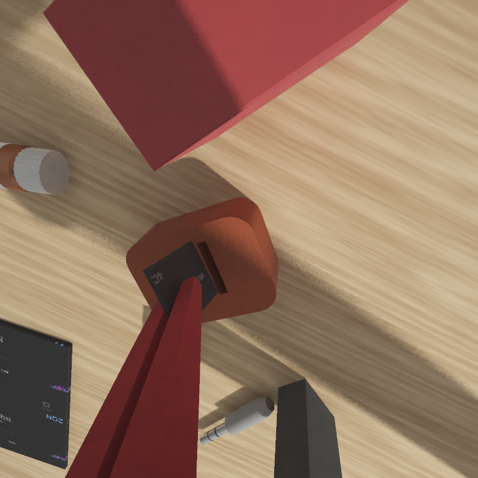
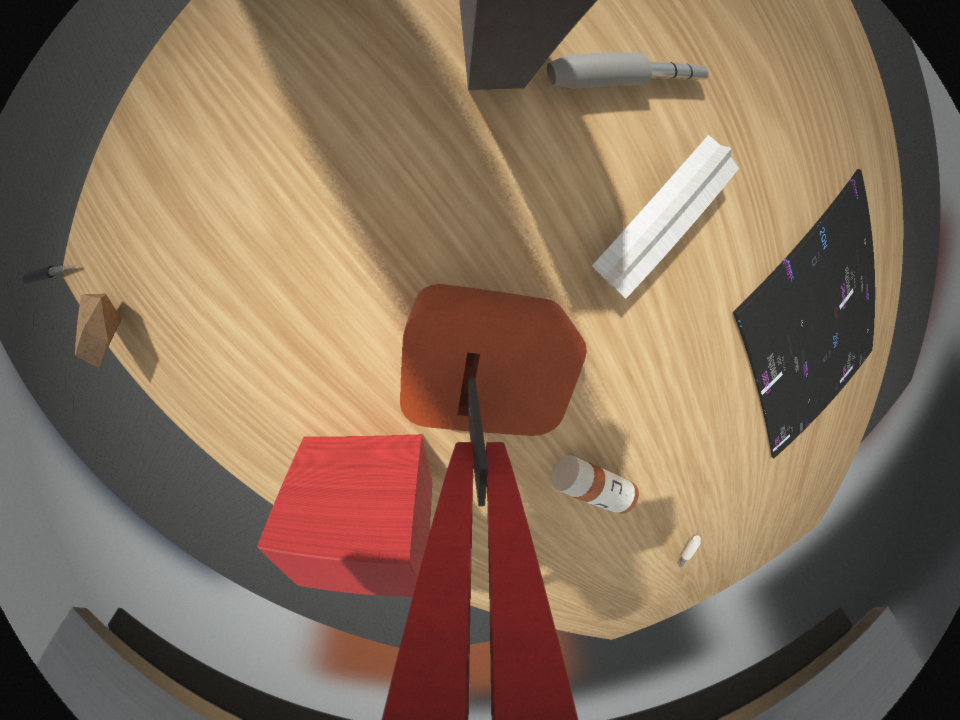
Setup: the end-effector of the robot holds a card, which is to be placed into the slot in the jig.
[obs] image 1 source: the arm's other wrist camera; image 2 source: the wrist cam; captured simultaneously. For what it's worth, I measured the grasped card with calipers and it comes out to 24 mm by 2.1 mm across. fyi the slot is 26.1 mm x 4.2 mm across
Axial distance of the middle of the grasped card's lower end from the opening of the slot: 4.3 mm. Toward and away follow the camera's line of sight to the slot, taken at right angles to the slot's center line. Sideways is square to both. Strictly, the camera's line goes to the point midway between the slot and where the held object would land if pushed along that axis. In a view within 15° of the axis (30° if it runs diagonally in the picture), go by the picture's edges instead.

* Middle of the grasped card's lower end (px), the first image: (203, 267)
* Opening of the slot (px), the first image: (212, 268)
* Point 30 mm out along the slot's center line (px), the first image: (192, 312)
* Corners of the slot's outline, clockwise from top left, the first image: (196, 243), (205, 241), (228, 292), (219, 294)
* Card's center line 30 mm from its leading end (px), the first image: (166, 299)
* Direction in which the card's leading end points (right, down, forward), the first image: [0.30, -0.27, 0.92]
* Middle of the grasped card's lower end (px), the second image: (471, 403)
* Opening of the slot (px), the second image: (467, 386)
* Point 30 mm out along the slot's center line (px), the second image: (470, 450)
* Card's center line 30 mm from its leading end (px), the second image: (482, 483)
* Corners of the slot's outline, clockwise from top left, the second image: (467, 352), (480, 353), (468, 416), (457, 415)
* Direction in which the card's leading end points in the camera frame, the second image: [-0.11, -0.67, 0.74]
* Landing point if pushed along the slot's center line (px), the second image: (471, 395)
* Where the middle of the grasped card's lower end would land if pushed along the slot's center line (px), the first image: (206, 262)
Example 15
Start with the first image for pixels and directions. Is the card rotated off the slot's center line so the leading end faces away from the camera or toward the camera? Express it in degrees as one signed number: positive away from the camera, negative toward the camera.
4
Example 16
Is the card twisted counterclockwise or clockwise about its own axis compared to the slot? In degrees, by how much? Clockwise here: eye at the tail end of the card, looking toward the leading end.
Counterclockwise, 9 degrees
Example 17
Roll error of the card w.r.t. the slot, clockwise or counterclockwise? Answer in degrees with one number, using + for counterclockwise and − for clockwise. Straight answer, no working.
9
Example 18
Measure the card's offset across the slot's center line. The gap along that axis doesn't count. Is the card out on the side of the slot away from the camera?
No
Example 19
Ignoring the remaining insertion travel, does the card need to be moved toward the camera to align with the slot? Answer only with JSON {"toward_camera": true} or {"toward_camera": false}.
{"toward_camera": false}
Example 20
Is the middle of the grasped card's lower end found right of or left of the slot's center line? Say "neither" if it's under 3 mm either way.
Left
